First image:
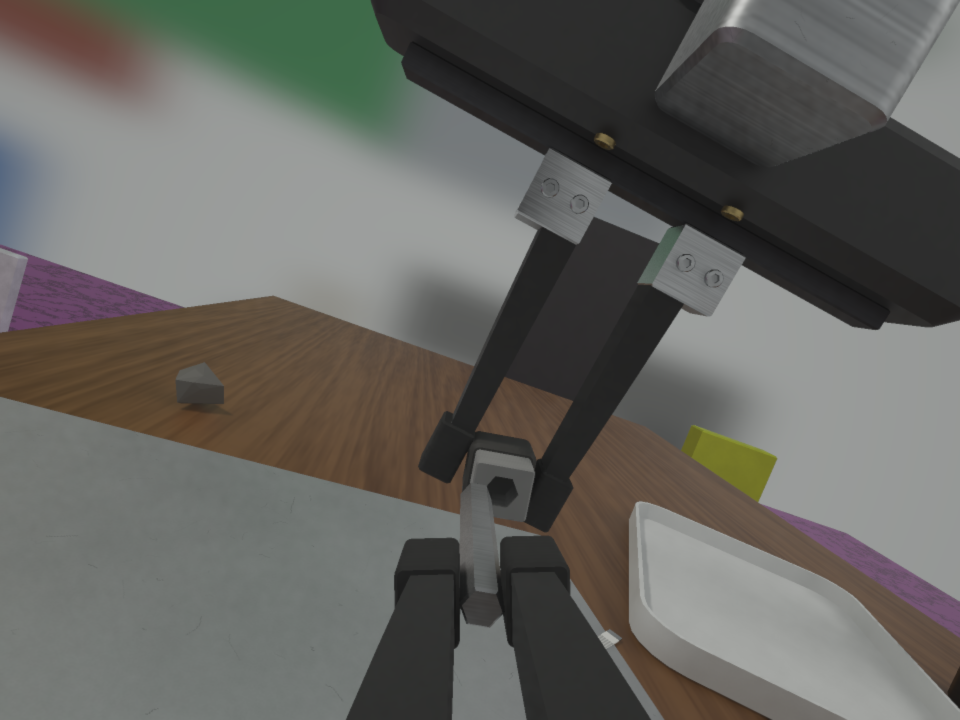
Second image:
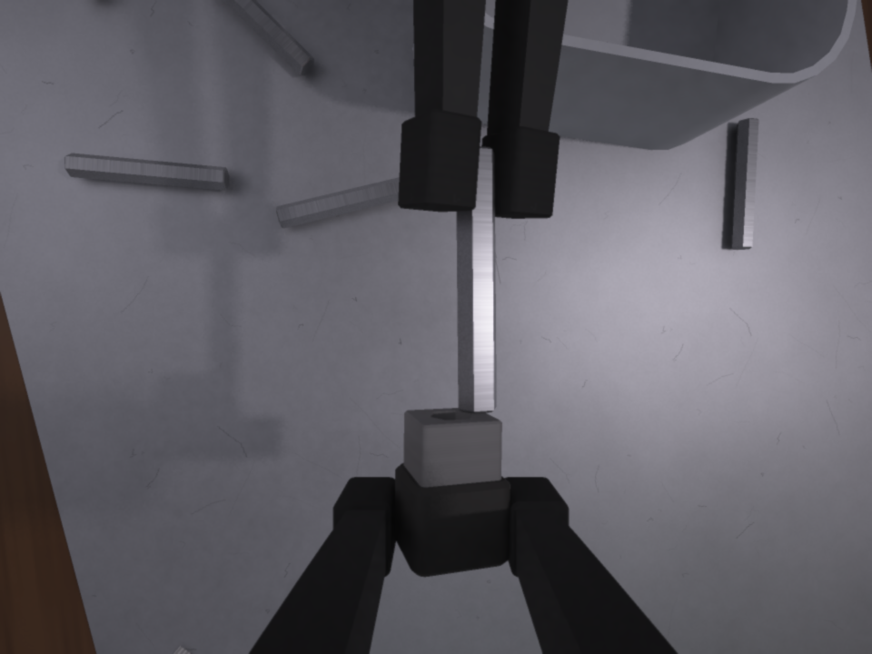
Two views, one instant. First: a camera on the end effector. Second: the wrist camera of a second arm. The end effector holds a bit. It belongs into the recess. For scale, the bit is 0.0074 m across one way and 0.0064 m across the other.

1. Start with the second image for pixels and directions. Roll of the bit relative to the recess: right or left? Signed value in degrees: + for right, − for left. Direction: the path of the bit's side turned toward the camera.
-1

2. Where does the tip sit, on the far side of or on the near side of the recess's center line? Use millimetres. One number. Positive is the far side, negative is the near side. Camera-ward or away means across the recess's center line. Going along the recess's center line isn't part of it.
3.8

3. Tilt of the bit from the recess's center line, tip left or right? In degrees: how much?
Right, 1°

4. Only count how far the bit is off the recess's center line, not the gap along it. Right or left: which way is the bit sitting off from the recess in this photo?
right
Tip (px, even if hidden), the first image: [475, 496]
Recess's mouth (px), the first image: [501, 492]
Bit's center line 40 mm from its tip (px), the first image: [481, 587]
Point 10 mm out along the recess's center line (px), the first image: [503, 508]
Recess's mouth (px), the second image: [451, 415]
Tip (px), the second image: [477, 410]
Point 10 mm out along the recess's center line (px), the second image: [452, 357]
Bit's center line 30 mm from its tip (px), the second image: [476, 243]
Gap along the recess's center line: 0.2 mm
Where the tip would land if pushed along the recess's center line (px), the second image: [477, 411]
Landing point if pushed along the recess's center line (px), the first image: [475, 495]

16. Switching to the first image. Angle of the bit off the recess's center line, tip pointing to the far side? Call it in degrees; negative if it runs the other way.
-1
